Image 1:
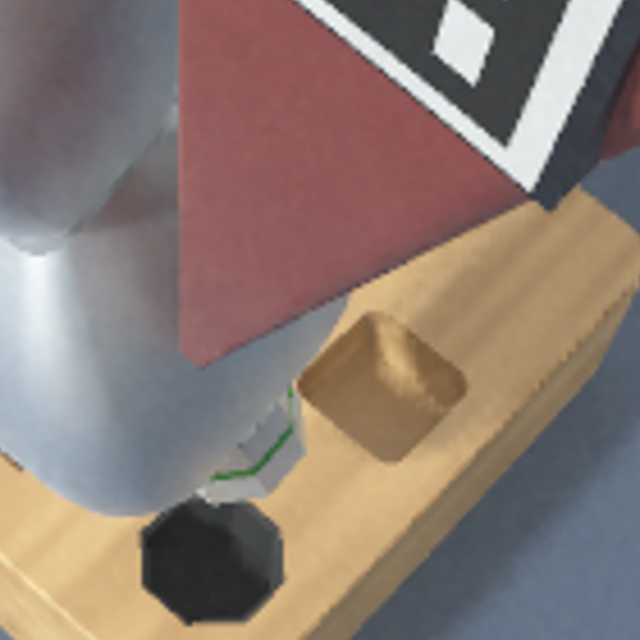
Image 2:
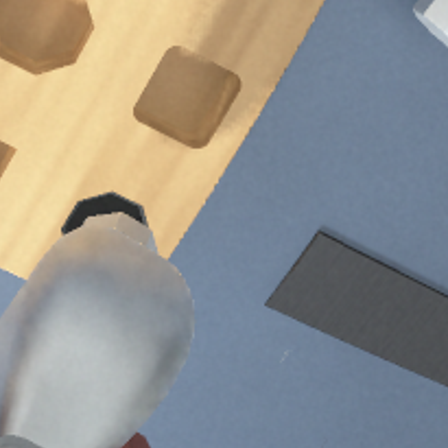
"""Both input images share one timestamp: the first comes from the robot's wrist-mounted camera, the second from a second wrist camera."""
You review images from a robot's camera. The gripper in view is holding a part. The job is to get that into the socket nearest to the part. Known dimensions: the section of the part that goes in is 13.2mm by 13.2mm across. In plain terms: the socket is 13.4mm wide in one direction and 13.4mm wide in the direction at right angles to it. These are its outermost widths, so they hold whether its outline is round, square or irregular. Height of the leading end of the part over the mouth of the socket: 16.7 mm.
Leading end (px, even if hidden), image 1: (238, 441)
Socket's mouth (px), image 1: (212, 557)
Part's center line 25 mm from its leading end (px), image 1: (169, 321)
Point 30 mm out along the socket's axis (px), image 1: (229, 429)
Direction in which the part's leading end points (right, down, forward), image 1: [0.28, 0.38, 0.88]
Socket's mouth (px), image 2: (106, 232)
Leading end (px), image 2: (116, 248)
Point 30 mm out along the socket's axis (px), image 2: (119, 324)
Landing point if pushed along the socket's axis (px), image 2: (109, 203)
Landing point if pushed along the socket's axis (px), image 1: (228, 510)
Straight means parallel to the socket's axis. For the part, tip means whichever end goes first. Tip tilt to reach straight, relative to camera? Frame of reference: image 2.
3° away from the camera.
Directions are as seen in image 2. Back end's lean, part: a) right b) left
b
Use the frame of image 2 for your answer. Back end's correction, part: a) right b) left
a
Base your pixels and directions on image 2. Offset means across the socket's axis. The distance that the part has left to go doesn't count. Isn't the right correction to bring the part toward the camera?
No
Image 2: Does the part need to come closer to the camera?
No.
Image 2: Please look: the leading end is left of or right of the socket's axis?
Right
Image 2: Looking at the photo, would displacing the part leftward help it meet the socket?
Yes
